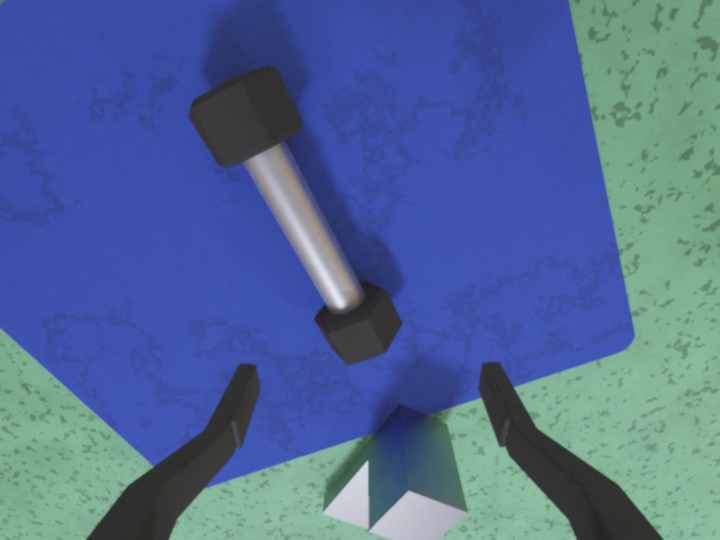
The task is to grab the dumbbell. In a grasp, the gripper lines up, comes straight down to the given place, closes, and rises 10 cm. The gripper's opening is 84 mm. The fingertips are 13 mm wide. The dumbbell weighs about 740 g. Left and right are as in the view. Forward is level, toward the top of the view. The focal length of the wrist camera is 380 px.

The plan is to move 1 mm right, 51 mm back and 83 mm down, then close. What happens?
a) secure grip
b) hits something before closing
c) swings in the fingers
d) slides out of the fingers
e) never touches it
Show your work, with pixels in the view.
Open fingertips: (303, 346) and (435, 344)
Their height above the table: 28 mm
Way in: clear.
The fingers overlap it by 15 mm from their tips.
They meet a corner or a slope.
That's too steep for friction to hold.
Answer: d

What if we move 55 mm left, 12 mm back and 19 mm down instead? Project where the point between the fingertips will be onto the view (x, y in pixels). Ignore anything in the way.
(242, 365)

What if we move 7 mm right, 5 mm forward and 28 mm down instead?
(384, 321)

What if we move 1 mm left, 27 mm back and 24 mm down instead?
(366, 383)

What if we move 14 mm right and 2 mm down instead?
(404, 371)
